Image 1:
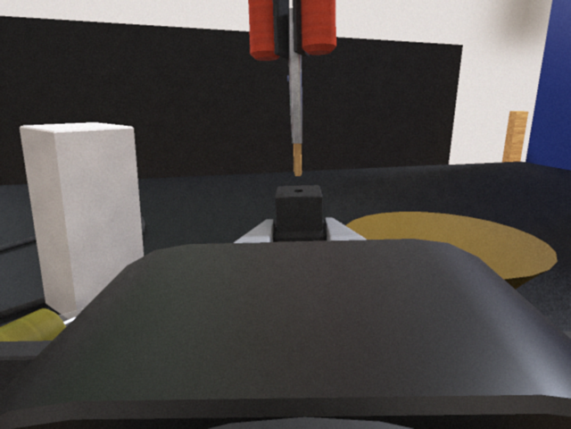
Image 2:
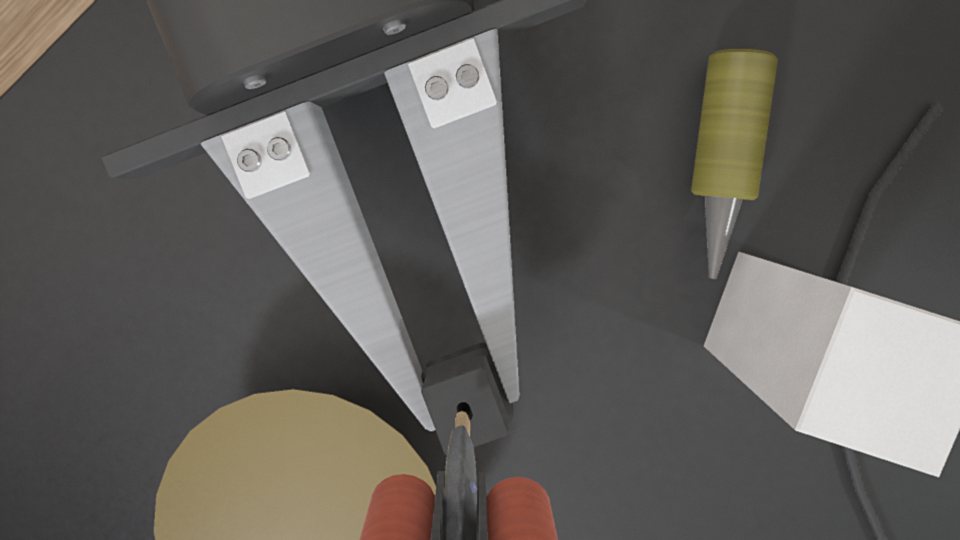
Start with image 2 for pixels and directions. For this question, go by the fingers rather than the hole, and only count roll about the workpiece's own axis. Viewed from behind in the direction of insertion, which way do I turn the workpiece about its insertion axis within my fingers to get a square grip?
Clockwise
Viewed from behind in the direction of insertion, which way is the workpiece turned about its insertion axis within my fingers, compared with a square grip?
Anticlockwise
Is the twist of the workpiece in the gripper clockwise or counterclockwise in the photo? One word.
counterclockwise
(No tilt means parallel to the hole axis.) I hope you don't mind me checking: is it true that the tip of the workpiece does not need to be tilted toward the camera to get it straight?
Yes
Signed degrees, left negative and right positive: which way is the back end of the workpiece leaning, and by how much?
+3°
